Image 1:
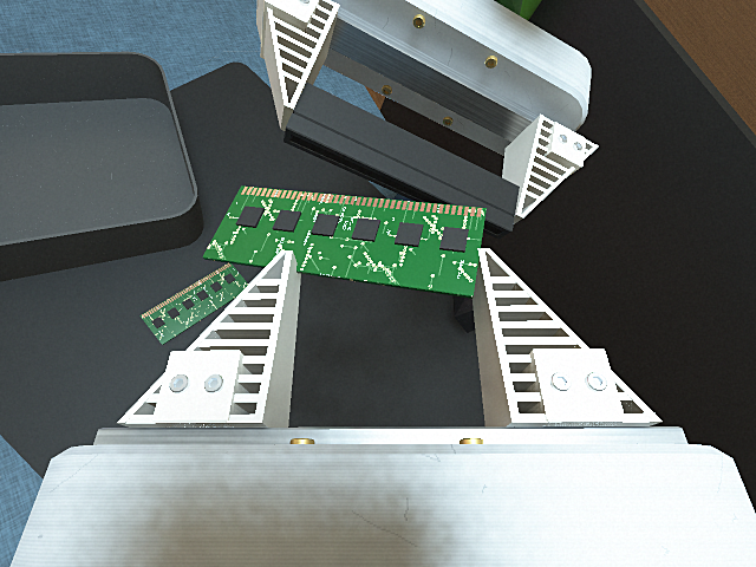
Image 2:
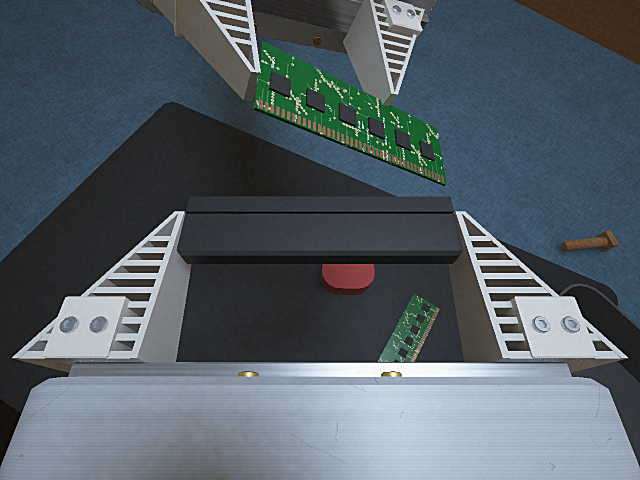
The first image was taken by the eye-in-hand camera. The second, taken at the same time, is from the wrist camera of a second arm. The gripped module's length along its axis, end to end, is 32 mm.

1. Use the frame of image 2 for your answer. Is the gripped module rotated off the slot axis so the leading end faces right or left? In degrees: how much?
Left, 1°

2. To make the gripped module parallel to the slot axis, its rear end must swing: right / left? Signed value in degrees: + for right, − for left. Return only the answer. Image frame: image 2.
-1

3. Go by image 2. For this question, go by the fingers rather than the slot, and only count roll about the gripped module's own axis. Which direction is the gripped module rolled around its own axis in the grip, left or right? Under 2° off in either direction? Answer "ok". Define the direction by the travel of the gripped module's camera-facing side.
Right

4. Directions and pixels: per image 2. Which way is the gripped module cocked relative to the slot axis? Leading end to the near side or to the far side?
Far side

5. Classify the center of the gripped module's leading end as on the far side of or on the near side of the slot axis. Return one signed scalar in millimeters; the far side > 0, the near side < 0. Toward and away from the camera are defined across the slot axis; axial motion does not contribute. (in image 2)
-6.9

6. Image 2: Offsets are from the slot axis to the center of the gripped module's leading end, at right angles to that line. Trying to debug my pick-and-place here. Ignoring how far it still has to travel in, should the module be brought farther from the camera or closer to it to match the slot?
Farther

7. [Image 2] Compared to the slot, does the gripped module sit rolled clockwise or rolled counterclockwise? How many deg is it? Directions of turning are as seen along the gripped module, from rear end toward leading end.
Counterclockwise, 29°
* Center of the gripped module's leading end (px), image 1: (354, 197)
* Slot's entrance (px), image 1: (402, 188)
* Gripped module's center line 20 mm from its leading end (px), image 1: (337, 244)
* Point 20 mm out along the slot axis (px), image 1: (388, 232)
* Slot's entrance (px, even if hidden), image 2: (320, 202)
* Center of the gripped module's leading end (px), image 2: (364, 152)
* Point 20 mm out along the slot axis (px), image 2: (320, 163)
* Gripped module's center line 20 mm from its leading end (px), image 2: (362, 113)
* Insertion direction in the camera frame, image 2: [0.00, 0.86, -0.50]
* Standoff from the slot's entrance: 17.5 mm
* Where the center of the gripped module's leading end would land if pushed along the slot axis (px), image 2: (367, 188)
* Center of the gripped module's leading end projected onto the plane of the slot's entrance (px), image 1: (368, 158)

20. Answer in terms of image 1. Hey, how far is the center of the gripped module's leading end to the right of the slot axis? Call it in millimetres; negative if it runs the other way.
-15.4

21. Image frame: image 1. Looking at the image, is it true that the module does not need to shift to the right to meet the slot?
No
